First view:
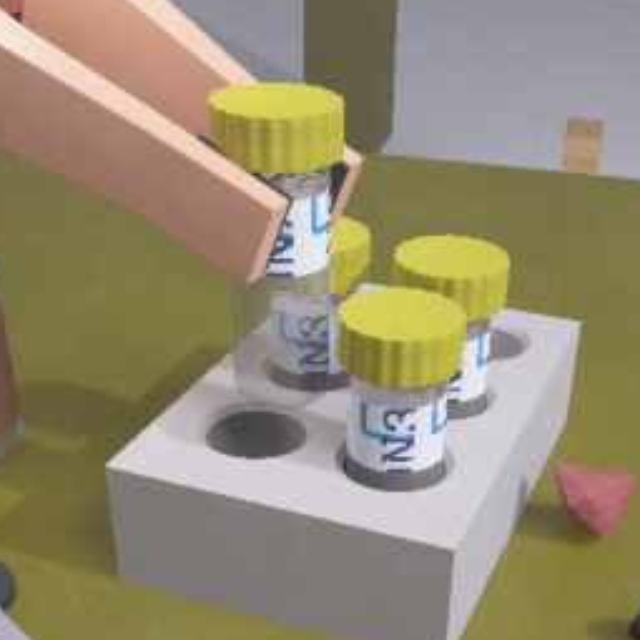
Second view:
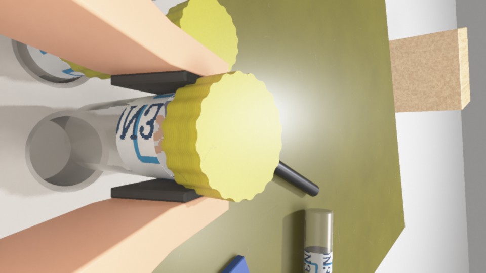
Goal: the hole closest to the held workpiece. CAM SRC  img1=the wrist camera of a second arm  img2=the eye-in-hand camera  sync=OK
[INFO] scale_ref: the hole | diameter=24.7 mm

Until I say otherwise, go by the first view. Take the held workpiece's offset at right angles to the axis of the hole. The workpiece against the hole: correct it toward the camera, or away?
toward the camera

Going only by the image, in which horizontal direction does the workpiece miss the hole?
Rightward

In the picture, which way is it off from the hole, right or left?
right
